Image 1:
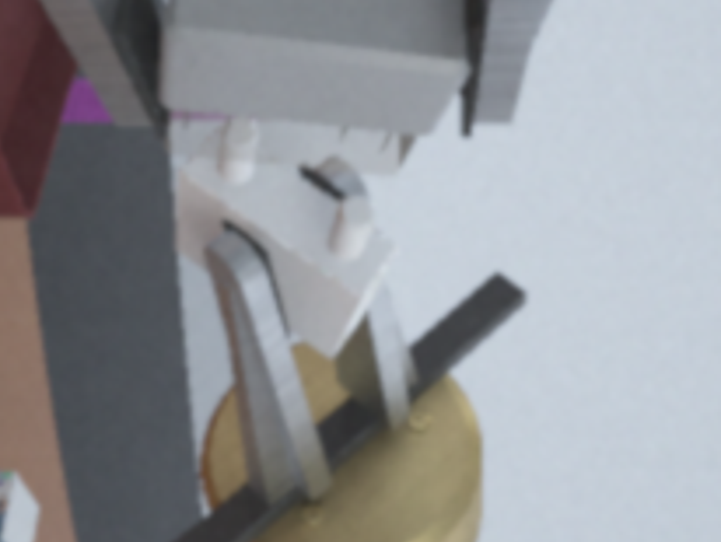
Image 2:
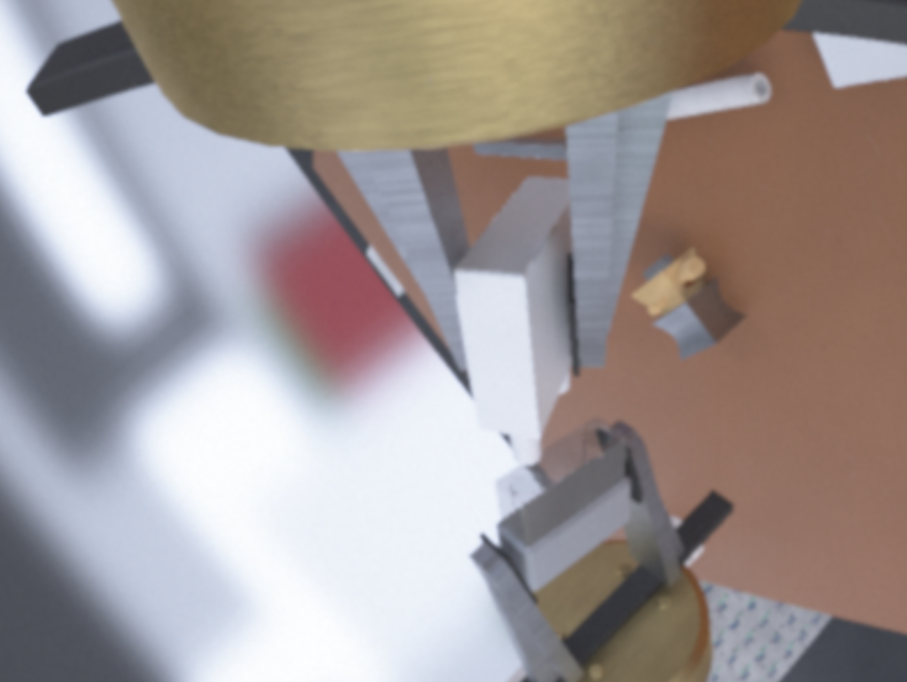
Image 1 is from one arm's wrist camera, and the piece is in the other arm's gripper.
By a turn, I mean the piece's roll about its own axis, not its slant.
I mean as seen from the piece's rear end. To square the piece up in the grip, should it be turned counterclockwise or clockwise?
counterclockwise
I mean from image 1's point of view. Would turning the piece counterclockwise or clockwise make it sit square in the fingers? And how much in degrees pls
clockwise, 14.5 deg
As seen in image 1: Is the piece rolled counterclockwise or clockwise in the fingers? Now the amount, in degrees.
counterclockwise, 14.5 deg
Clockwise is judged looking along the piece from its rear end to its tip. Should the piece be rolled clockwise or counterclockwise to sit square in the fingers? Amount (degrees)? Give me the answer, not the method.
counterclockwise, 14.5 deg
